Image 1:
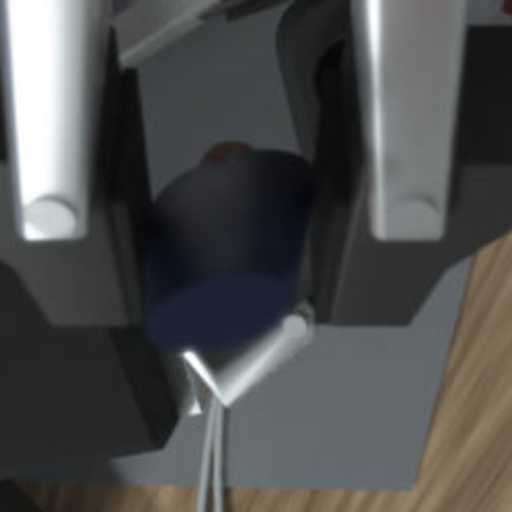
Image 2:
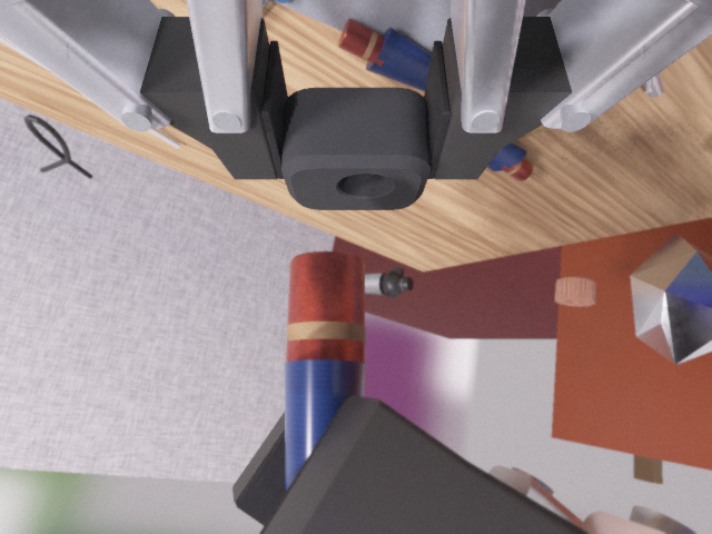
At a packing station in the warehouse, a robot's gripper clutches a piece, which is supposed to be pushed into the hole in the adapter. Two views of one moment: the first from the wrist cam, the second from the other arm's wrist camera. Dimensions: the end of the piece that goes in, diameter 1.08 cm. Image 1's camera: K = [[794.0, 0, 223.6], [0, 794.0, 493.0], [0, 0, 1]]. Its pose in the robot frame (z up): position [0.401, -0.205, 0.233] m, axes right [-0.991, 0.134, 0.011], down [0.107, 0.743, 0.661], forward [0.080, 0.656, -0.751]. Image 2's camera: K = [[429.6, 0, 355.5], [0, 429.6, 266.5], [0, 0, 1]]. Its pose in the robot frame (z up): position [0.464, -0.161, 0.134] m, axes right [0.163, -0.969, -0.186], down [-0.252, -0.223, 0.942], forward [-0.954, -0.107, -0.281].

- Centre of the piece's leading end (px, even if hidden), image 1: [232, 180]
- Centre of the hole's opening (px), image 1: [350, 77]
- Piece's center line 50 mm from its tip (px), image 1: [223, 275]
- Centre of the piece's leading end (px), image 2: [327, 261]
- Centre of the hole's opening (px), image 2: [365, 187]
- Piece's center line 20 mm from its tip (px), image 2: [324, 406]
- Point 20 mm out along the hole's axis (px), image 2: [365, 281]
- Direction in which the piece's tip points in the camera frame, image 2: [0.00, -0.96, 0.27]
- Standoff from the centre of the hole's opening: 22 mm
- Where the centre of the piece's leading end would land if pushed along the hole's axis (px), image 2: [329, 128]
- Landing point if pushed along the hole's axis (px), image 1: [233, 158]
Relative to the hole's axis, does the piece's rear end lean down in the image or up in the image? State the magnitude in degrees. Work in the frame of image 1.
Down, 0.1 deg
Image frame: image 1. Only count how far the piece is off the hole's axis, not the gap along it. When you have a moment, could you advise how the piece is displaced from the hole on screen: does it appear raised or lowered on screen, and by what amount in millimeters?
Lowered, 12 mm
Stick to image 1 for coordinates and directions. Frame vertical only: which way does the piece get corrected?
Toward the top
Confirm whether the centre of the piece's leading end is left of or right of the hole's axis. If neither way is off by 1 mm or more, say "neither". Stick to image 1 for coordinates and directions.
Left
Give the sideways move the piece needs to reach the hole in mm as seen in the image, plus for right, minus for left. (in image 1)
+19 mm
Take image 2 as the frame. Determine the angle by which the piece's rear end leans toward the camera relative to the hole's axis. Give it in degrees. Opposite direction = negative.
0.7
